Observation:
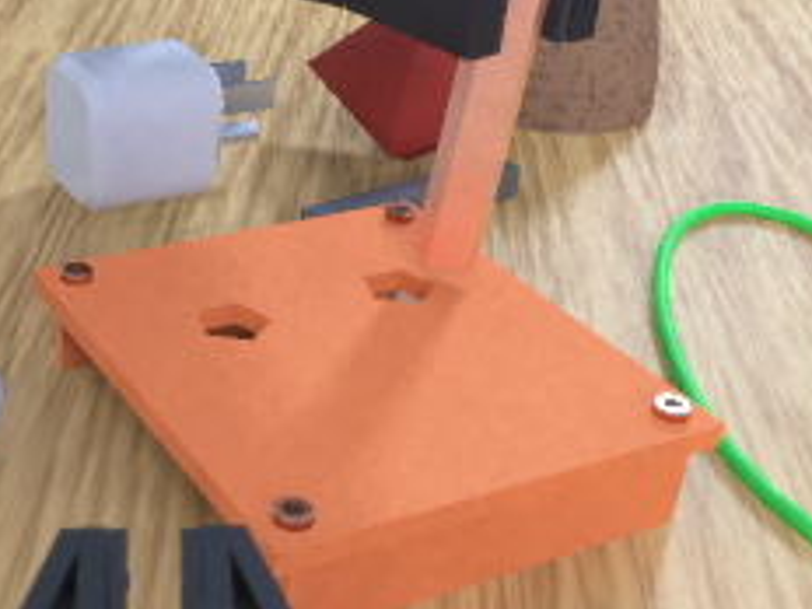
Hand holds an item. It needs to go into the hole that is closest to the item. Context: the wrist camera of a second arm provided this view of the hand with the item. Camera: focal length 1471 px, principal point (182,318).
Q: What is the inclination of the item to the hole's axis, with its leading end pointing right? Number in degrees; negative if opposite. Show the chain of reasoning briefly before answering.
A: Leading end at (446,257)
30 mm back along its center line: (489,88)
If it were straight, that would be at (471,89)
The difference has a component of 18.1 px right
At about 6.37 px/mm, that's 18.1 / 6.37 = 2.8 mm
Its tail end leans asin(2.8 / 30) = 5° that way, so its leading end points left
Final answer: -5

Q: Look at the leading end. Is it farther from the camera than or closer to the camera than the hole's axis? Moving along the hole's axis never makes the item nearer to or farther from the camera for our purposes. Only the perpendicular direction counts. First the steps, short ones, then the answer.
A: Leading end at (446,257), hole at (398,286)
Gap along the axis ≈ 3.9 mm
Pushed straight in, it lands at (443,277)
Its miss has a component of 15.0 px farther from the camera
Scale that way ≈ 2.71 px/mm
Offset = 15.0 / 2.71 = 5.5 mm
Final answer: farther

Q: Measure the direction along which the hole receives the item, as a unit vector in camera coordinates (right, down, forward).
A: [-0.05, 0.87, 0.49]

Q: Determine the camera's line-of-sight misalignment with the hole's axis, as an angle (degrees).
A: 63 degrees
